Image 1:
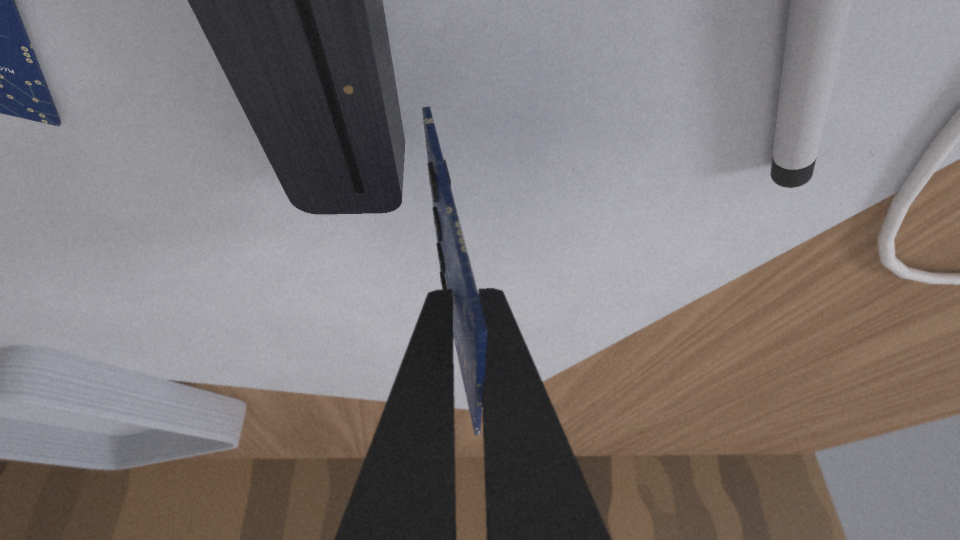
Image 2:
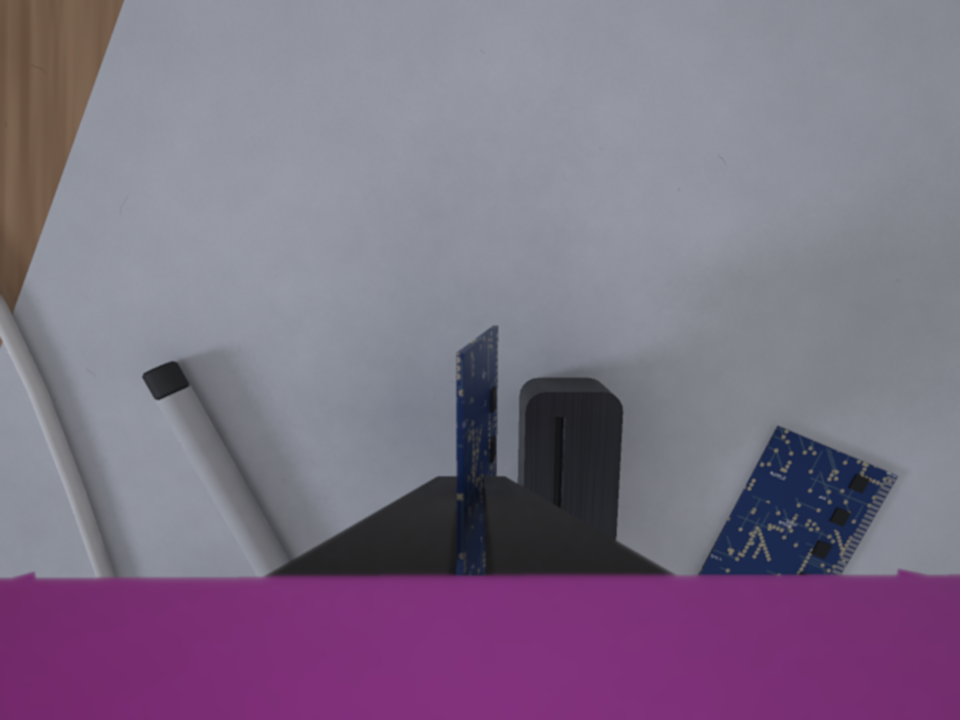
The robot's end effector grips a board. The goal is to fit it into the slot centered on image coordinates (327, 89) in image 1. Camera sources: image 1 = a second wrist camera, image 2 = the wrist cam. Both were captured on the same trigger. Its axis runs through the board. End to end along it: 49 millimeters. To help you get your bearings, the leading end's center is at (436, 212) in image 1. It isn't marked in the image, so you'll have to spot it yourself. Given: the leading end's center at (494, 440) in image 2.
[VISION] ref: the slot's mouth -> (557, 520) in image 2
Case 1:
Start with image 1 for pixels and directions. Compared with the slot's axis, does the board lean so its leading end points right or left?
Left

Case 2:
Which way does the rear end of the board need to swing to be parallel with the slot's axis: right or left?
Left

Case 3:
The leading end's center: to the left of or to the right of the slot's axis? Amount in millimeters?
27 mm right

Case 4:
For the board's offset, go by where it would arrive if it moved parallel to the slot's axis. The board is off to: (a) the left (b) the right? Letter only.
b

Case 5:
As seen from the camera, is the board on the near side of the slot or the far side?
far

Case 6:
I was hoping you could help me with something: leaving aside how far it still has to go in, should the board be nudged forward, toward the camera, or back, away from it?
forward

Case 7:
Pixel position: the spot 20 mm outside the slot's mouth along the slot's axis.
(315, 159)

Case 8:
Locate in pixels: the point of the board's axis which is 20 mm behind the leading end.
(451, 278)

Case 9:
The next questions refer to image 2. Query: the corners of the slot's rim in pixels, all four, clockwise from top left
(556, 420), (564, 420), (557, 614), (550, 614)

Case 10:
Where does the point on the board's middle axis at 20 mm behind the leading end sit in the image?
(483, 464)

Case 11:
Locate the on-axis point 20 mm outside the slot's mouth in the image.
(568, 553)

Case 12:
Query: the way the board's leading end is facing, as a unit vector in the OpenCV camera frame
[0.18, -0.17, 0.97]

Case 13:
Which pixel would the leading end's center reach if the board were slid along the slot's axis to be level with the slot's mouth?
(493, 430)

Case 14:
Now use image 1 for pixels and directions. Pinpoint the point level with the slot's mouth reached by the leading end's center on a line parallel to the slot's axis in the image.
(436, 183)
